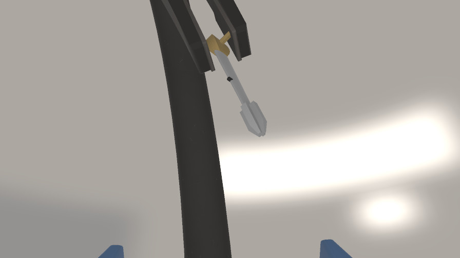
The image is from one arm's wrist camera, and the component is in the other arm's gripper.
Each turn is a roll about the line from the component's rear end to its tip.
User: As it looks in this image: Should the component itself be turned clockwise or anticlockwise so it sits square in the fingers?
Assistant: clockwise

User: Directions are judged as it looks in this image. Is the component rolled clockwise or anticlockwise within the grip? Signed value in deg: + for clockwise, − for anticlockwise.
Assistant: -30

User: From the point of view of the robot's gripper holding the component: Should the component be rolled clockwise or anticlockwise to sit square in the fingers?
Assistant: anticlockwise

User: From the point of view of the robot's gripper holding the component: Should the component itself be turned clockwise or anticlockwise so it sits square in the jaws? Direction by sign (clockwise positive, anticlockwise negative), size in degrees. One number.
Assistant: -30
